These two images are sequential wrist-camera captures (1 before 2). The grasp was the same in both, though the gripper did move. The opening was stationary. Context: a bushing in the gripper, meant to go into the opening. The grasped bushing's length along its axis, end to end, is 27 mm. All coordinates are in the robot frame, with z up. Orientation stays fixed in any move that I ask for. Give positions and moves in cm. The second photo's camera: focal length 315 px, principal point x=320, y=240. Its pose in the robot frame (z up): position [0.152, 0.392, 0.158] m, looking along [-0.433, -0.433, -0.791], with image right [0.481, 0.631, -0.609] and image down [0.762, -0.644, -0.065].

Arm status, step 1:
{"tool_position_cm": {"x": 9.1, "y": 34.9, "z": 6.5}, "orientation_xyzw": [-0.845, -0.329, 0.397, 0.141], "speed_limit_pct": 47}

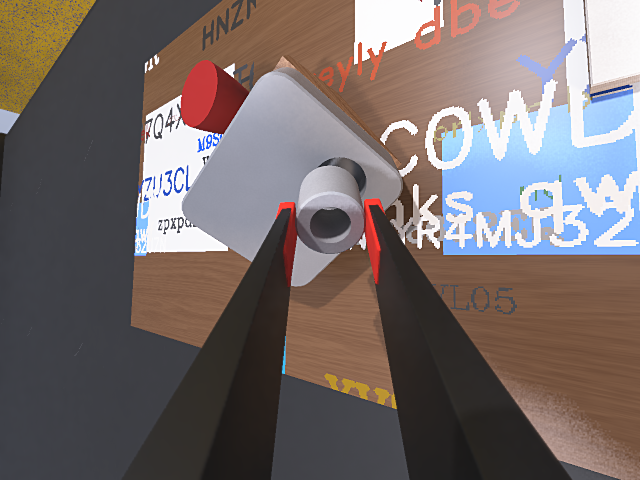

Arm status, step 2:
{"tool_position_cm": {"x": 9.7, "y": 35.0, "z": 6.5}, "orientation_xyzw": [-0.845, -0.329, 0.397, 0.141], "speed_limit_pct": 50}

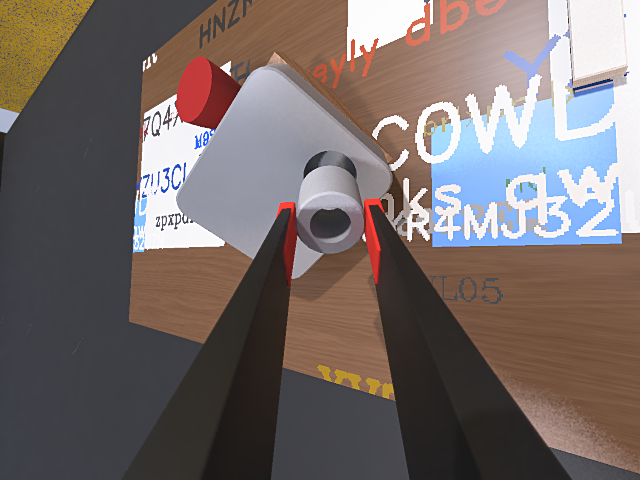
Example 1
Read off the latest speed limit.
50%
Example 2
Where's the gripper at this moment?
{"x": 9.7, "y": 35.0, "z": 6.5}
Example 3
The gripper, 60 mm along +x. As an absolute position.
{"x": 15.7, "y": 35.0, "z": 6.5}
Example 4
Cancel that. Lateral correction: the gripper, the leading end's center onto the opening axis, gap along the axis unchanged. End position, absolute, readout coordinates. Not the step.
{"x": 9.7, "y": 35.0, "z": 6.5}
